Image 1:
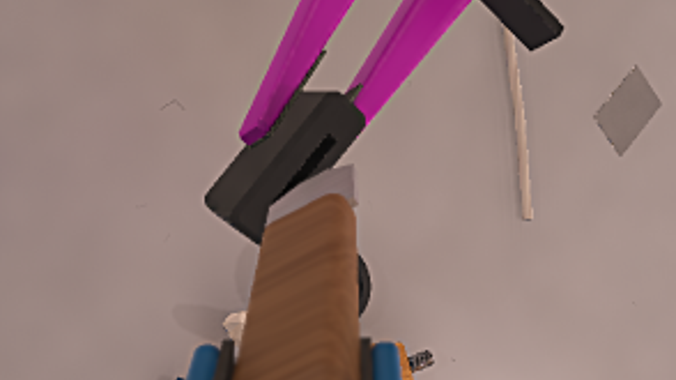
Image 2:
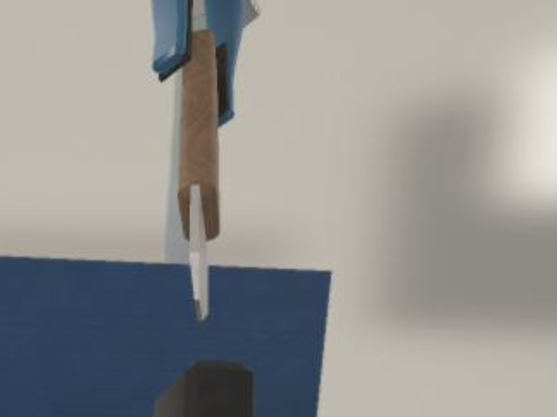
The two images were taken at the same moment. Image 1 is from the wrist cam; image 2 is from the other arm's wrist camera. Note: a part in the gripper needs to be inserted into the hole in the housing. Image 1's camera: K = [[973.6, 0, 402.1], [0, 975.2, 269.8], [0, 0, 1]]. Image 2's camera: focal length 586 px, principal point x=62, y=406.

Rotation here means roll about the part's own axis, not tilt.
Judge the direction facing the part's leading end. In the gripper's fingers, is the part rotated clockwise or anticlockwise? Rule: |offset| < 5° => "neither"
Clockwise

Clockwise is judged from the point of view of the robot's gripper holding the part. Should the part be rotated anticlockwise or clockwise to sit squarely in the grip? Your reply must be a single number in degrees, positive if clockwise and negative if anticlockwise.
28

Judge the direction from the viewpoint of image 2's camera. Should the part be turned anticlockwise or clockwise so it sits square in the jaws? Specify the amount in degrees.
Anticlockwise, 28°
